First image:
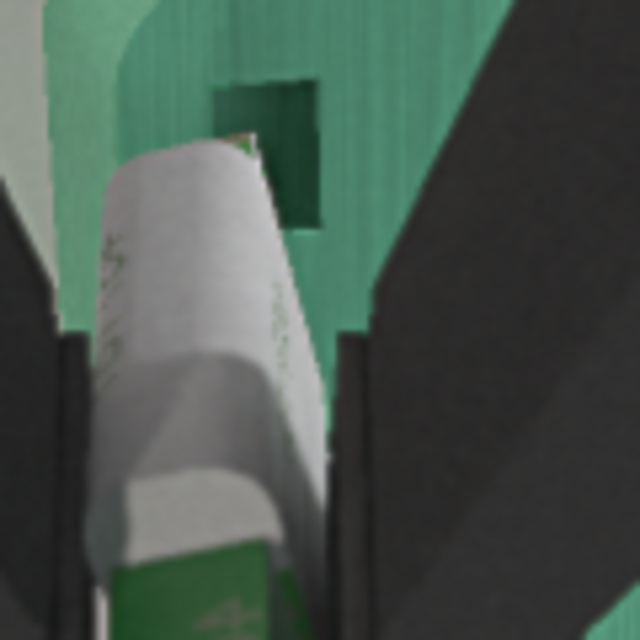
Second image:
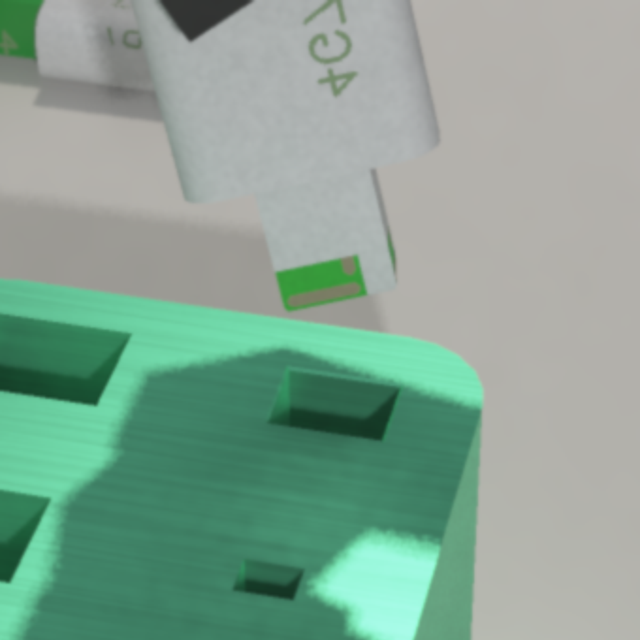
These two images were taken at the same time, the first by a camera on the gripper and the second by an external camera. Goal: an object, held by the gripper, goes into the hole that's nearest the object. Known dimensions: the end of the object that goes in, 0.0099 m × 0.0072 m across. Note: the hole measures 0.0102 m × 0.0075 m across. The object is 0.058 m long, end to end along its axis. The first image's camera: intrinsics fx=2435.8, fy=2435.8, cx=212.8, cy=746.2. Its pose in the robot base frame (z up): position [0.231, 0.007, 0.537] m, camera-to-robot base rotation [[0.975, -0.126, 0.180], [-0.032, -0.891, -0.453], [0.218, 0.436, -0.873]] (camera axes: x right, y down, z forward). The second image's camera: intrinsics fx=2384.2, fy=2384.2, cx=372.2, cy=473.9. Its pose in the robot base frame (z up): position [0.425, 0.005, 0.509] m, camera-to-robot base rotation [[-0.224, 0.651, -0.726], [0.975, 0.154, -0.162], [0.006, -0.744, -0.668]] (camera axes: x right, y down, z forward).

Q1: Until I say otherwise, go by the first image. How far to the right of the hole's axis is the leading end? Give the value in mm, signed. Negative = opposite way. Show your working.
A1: Leading end at (216, 206), hole at (266, 160)
Gap along the axis ≈ 8.6 mm
Pushed straight in, it lands at (189, 176)
Its miss has a component of 77.7 px left
Scale that way ≈ 14.23 px/mm
Offset = 77.7 / 14.23 = 5.5 mm
So: -5.5
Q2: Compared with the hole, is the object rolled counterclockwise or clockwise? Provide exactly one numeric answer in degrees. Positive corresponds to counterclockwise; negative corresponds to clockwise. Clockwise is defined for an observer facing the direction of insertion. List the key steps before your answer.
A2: Across its leading end, its midline runs from (166, 218) to (267, 194)
Matched to the hole, that would run from (164, 206) to (269, 206)
So it's rolled about 15° counterclockwise
So: 15
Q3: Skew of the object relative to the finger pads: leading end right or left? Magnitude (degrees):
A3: 0°
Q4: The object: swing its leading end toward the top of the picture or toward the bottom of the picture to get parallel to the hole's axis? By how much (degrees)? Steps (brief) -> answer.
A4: Leading end at (216, 206)
30 mm back along its center line: (217, 485)
If it were straight, that would be at (337, 339)
The difference has a component of 148.9 px toward the bottom of the picture
At about 17.22 px/mm, that's 148.9 / 17.22 = 8.6 mm
Its tail end leans asin(8.6 / 30) = 17° that way, so its leading end points toward the top of the picture
So: 17° down
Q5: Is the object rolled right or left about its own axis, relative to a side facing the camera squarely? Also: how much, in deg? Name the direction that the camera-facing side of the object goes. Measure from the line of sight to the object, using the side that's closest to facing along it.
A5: 15° left
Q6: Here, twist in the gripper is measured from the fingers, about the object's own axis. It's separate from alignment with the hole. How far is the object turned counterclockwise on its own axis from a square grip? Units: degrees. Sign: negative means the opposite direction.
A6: 15
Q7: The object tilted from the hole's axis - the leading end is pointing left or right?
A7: Right
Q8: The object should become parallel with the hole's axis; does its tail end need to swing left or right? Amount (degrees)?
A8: 12° right
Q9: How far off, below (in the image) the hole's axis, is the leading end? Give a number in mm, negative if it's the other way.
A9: 0.8
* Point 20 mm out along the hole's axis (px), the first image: (343, 233)
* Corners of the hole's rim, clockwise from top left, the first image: (211, 89), (318, 80), (320, 229), (215, 238)
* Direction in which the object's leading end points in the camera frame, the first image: [0.00, -0.69, 0.73]
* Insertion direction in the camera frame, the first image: [-0.22, -0.44, 0.87]
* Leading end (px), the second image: (342, 286)
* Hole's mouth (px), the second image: (334, 403)
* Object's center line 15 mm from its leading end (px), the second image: (302, 124)
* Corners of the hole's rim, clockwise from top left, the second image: (288, 367), (400, 384), (382, 439), (267, 421)
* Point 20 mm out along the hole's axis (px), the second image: (333, 216)
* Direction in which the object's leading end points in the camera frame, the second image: [0.22, 0.88, 0.42]
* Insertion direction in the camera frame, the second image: [-0.01, 0.74, 0.67]
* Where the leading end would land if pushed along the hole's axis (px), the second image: (342, 363)
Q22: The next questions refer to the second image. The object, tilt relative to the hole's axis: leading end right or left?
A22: Right
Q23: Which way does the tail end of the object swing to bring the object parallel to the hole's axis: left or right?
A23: Right
